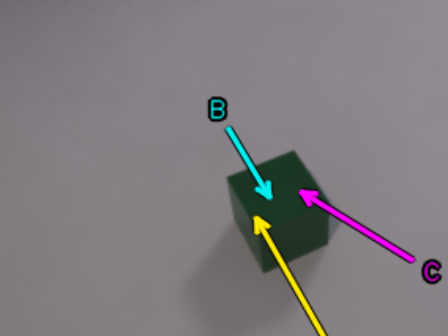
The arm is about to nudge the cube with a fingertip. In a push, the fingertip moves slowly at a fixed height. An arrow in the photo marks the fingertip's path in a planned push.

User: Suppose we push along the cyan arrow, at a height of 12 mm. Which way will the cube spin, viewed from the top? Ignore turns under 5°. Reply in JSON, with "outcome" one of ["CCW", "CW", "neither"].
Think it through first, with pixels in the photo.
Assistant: The push goes from (228, 128) to (269, 196).
In the photo, it goes mostly down.
The center of mass is at (278, 211).
The push's line passes through the center of mass.
Pushing down, through the center of mass, slides it with almost no turn.
Answer: {"outcome": "neither"}
